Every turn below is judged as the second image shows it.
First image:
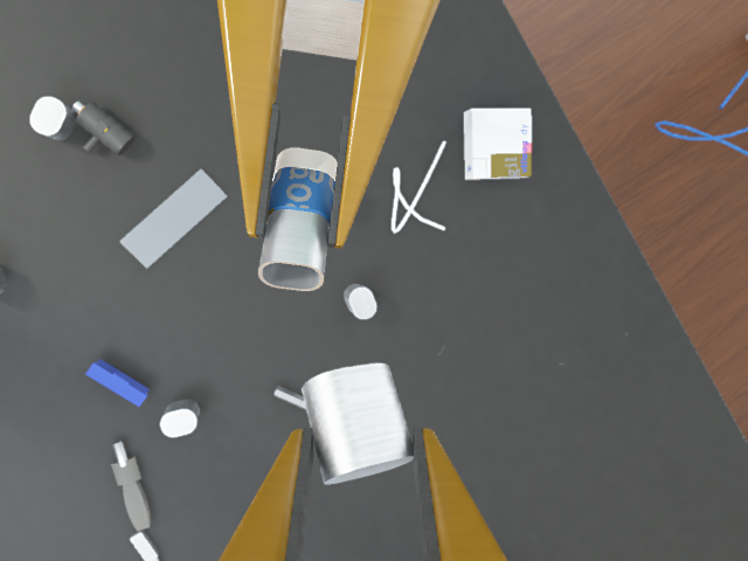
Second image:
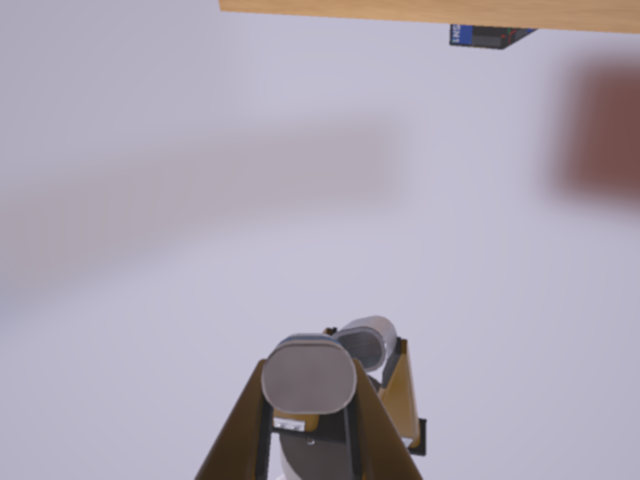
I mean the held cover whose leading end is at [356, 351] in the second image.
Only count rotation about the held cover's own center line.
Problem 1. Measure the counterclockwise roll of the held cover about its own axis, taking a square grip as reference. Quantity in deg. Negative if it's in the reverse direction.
+23
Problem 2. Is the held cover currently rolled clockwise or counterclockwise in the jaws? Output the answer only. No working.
Counterclockwise
